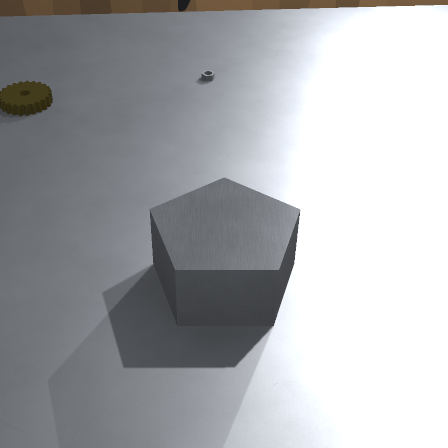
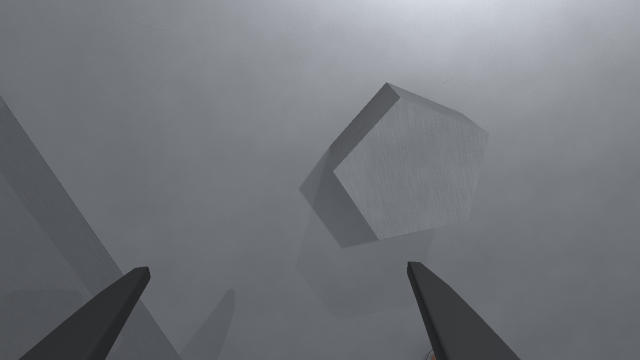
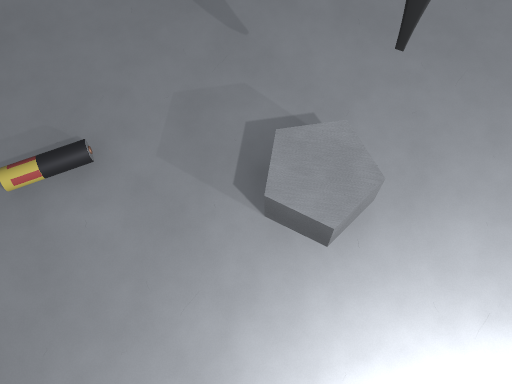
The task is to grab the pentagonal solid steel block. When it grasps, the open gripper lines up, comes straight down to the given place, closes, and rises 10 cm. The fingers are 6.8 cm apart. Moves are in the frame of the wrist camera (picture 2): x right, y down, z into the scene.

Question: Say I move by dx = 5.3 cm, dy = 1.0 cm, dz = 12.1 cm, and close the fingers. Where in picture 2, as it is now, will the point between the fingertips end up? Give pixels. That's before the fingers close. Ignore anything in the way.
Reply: [393, 238]

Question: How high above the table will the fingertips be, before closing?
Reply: 3.9 cm

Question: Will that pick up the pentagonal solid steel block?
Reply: No

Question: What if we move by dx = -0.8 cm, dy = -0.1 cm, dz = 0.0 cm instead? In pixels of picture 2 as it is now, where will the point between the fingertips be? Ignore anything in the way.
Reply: [247, 265]

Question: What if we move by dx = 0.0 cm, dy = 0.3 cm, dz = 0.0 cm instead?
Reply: [279, 280]

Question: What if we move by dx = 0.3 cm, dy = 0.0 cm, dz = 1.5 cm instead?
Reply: [294, 257]

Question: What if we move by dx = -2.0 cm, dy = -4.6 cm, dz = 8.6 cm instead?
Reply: [254, 133]

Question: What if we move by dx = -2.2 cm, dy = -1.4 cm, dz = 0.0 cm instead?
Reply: [194, 217]

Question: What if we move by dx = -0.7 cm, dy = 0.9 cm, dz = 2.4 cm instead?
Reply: [264, 280]

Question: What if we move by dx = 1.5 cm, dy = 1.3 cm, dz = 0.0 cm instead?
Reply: [334, 317]
